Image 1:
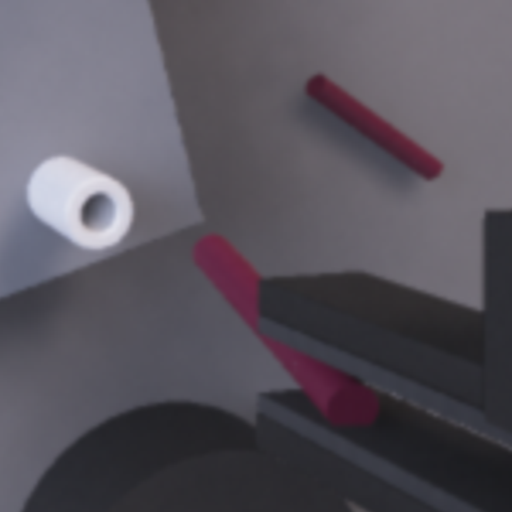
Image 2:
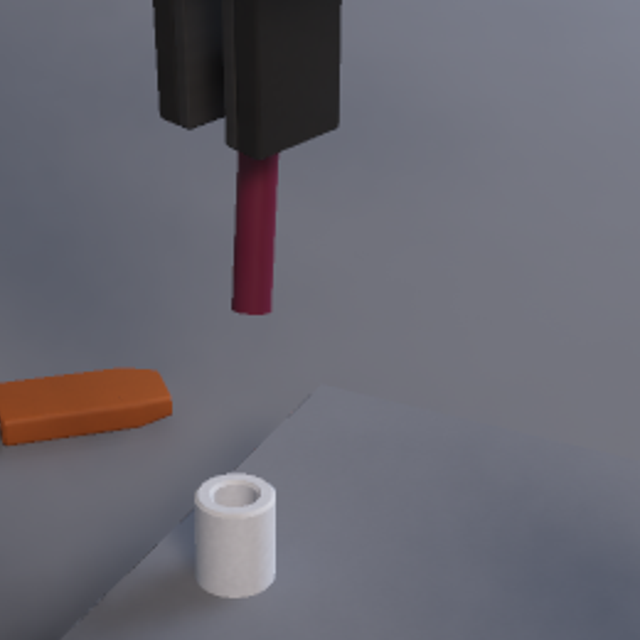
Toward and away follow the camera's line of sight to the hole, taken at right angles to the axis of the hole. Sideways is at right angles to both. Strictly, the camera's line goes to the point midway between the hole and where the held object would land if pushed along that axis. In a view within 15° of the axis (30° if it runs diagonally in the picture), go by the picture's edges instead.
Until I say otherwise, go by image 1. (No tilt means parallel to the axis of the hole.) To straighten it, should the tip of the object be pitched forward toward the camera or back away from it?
The tip should be pitched forward toward the camera.

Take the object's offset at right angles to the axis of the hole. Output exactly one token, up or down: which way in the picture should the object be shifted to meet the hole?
down

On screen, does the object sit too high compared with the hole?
Yes

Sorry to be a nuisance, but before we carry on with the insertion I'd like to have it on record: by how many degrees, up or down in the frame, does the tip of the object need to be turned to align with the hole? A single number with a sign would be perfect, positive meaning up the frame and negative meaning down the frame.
-11°

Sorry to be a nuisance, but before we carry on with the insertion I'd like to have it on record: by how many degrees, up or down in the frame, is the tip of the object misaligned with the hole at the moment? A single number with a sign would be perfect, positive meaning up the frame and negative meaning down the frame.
+11°

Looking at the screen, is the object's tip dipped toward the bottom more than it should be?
No
